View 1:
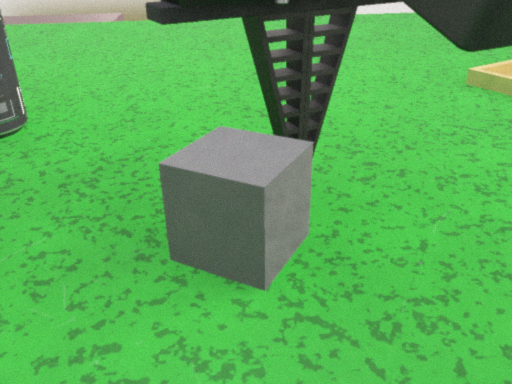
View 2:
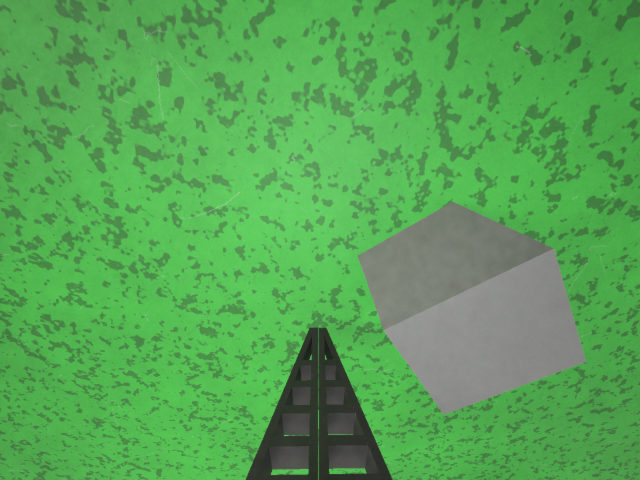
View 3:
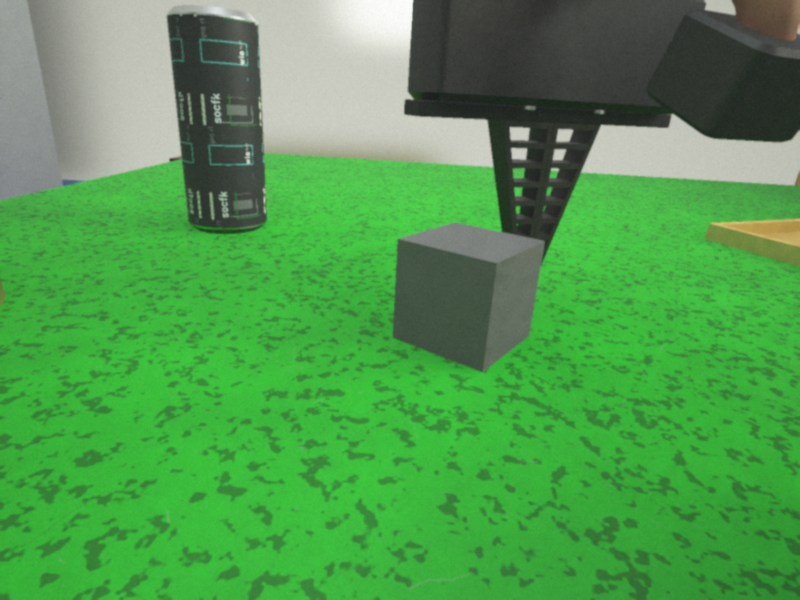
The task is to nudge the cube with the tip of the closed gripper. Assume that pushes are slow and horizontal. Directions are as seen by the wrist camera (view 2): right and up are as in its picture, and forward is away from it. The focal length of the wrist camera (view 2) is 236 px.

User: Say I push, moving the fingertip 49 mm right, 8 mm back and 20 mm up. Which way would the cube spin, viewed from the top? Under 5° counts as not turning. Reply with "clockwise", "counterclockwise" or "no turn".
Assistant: counterclockwise
